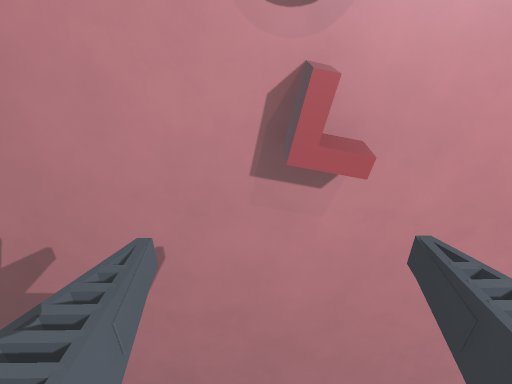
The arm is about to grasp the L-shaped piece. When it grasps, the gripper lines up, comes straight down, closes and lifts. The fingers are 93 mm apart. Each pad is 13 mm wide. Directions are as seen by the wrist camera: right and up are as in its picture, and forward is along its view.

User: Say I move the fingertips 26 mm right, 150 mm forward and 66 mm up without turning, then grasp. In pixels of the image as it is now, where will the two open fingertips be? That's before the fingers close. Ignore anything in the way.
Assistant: (243, 139) and (353, 138)

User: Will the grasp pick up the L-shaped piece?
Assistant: No

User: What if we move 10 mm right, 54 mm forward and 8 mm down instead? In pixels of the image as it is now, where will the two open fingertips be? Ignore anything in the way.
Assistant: (205, 248) and (378, 246)

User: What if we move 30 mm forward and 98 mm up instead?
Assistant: (176, 26) and (378, 24)

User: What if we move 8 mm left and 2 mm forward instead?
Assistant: (136, 251) and (387, 248)

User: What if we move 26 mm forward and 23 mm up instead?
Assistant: (173, 190) and (382, 188)

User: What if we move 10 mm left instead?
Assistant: (128, 252) and (384, 249)

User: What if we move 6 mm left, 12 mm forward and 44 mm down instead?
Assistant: (150, 355) and (381, 353)

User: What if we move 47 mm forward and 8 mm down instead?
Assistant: (184, 250) and (366, 249)

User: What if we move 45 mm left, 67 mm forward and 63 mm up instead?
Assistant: (113, 119) and (275, 118)
